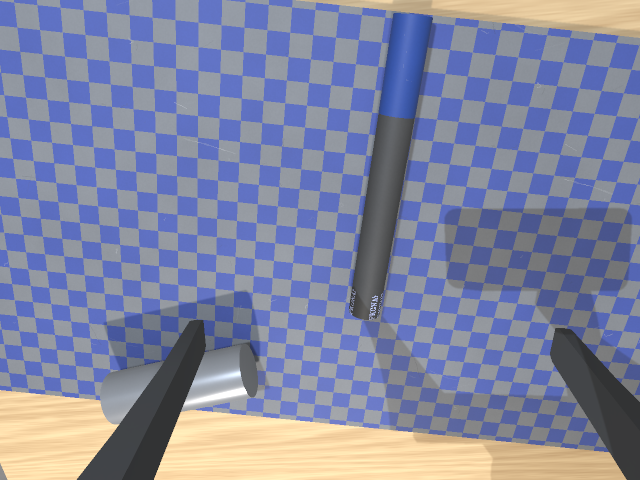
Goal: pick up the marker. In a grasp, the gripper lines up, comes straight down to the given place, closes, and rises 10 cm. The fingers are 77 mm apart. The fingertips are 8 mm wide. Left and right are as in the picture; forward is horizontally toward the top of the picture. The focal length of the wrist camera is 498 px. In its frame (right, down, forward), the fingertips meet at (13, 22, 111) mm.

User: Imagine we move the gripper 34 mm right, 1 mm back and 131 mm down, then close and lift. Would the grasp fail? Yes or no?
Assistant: No

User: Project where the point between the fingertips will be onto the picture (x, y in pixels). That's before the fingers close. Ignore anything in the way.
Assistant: (430, 182)
